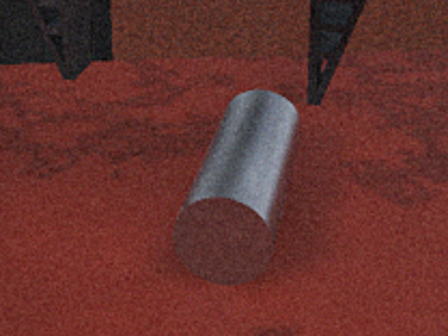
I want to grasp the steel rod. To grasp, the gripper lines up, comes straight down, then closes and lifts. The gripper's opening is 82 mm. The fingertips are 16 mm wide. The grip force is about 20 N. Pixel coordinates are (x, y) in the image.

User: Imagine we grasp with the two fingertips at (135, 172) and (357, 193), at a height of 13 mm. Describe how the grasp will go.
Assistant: It's held firmly, and lifts cleanly.
